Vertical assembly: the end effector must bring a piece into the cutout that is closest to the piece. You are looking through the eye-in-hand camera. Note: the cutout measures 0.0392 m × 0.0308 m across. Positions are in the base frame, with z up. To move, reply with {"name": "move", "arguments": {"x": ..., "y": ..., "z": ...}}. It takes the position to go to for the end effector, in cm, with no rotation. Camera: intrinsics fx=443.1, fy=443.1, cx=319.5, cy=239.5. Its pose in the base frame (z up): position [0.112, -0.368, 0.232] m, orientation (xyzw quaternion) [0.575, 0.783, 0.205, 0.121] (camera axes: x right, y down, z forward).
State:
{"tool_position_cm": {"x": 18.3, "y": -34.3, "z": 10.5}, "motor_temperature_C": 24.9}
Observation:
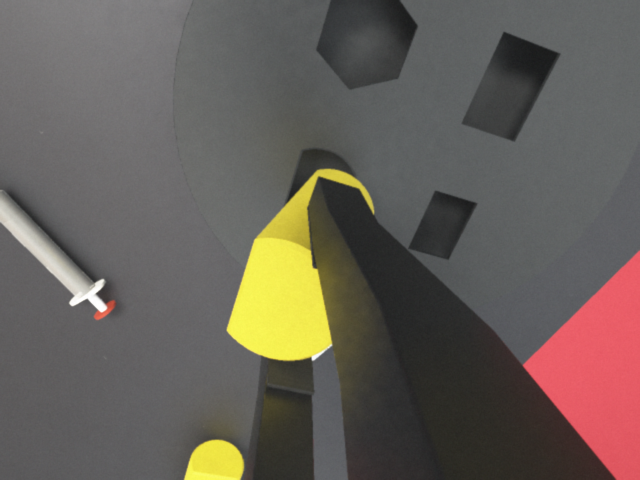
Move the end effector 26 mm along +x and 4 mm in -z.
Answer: {"name": "move", "arguments": {"x": 20.9, "y": -34.3, "z": 10.1}}

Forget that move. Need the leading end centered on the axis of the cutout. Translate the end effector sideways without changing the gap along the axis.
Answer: {"name": "move", "arguments": {"x": 18.3, "y": -34.9, "z": 10.5}}
